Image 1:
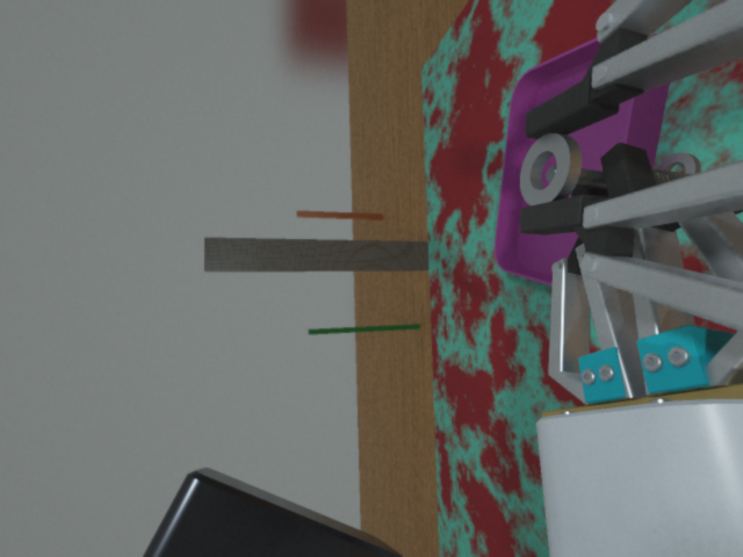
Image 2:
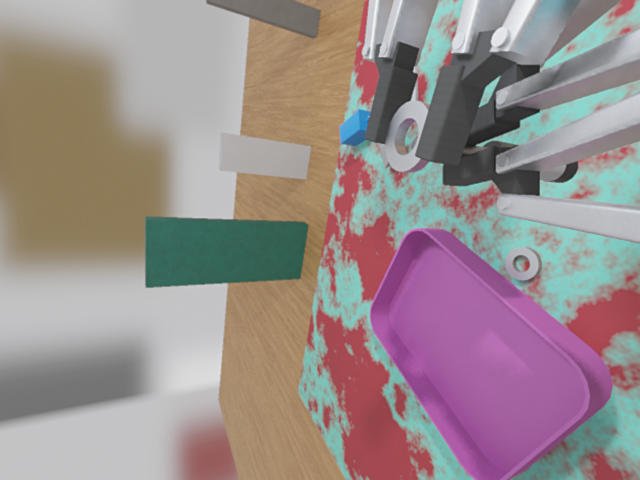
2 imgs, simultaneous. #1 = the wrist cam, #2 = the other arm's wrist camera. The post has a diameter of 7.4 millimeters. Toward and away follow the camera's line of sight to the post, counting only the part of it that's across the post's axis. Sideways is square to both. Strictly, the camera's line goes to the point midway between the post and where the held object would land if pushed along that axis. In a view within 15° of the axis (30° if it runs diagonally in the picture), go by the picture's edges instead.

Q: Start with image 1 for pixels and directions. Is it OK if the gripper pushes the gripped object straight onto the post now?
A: Yes. It's lined up and straight, so slide it straight on.

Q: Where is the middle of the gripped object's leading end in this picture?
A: (554, 172)

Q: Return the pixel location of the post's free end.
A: (550, 174)

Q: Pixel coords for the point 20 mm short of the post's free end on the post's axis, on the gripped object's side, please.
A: (506, 168)

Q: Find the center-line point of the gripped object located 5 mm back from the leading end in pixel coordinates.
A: (543, 171)

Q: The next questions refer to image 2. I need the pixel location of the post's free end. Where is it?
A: (415, 144)

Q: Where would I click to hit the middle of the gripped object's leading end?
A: (416, 138)

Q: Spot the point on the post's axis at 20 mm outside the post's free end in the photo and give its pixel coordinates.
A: (374, 137)

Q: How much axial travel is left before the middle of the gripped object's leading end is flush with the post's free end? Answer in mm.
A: 0.2 mm

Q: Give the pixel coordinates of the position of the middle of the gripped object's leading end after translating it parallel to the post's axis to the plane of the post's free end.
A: (416, 138)

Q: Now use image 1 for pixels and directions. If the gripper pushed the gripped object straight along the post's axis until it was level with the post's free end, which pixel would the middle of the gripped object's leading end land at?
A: (554, 172)
